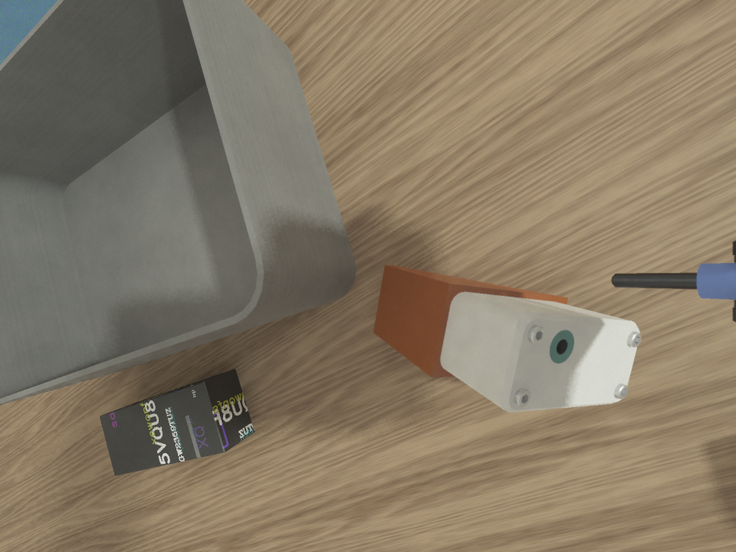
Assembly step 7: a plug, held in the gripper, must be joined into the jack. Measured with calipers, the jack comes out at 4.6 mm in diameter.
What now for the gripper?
Swing the plug's tail end 10.5° down in the image and 5.6° closer to the camera, pivoting on its tip. Move the plug 21.8 mm down in the image and 8.8 mm closer to the camera. Then push it straight in.
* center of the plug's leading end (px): (613, 280)
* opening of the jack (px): (562, 346)
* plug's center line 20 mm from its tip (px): (714, 281)
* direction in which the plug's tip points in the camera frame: [-0.51, 0.00, 0.86]
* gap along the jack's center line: 3.0 mm
